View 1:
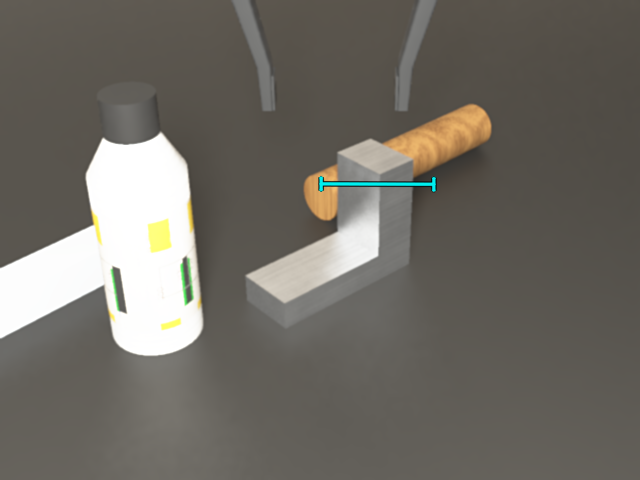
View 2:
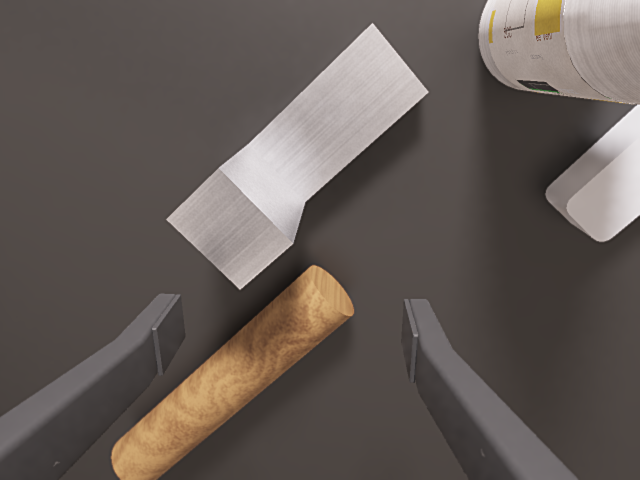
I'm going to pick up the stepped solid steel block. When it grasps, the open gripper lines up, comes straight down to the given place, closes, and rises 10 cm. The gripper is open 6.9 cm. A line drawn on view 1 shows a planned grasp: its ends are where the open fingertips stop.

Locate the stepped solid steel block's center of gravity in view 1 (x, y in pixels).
(350, 235)
